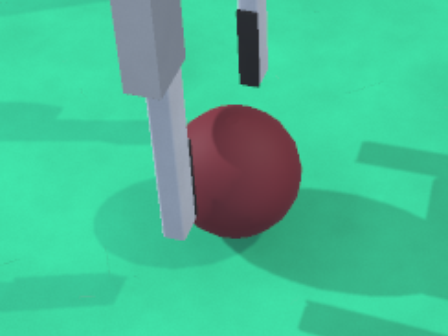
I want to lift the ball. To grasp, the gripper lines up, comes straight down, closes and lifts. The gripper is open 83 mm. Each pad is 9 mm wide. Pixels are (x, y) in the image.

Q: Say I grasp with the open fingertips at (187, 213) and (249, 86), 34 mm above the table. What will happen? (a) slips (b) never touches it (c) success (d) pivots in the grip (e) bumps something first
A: c
